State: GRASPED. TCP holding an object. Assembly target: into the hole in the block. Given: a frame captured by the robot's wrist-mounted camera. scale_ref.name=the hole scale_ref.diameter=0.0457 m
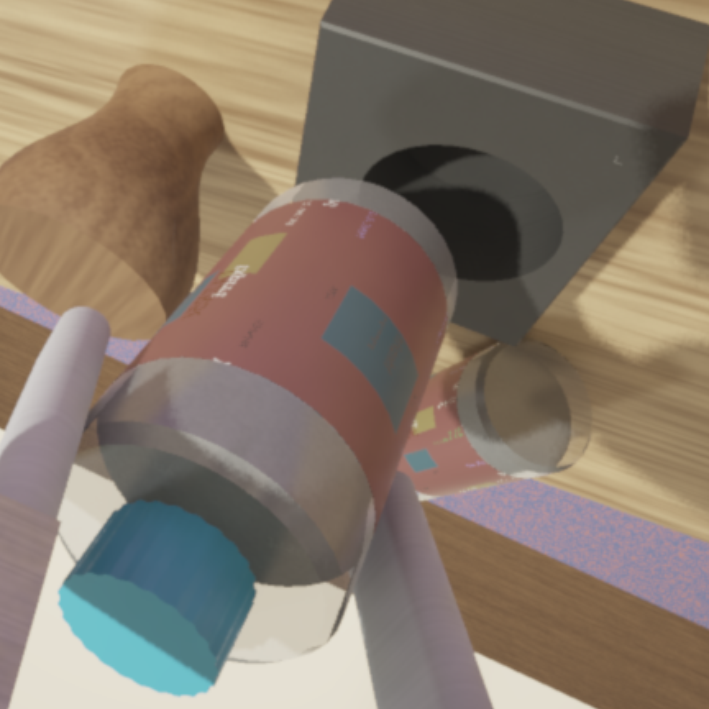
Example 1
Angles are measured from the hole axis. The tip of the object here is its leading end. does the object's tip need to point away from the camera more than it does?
no
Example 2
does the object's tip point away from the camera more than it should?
yes
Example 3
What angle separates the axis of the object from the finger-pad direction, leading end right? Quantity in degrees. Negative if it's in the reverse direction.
+15
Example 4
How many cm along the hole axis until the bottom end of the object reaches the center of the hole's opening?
2.82 cm
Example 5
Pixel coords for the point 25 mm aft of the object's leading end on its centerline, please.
[309, 341]
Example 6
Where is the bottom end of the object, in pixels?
[348, 275]
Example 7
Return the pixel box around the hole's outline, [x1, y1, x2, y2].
[358, 144, 563, 281]
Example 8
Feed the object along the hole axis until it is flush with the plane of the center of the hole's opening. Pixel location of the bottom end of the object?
[391, 175]
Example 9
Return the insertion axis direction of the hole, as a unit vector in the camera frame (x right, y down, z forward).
[0.40, -0.82, 0.41]
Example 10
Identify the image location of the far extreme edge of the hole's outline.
[430, 271]
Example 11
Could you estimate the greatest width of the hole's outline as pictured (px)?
208
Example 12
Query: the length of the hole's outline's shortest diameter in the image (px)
130
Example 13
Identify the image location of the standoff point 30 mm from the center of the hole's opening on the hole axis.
[415, 327]
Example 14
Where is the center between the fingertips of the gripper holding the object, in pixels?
[232, 430]
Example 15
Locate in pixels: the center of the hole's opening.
[455, 219]
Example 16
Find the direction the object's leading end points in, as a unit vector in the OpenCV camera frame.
[0.41, -0.55, 0.73]
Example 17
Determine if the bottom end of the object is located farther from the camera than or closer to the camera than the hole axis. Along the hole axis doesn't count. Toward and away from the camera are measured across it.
closer
